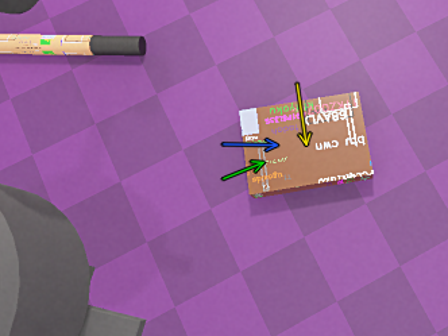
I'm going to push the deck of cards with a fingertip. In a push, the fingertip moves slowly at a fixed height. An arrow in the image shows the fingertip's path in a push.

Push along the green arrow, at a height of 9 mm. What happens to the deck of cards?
It slides along with almost no turn.
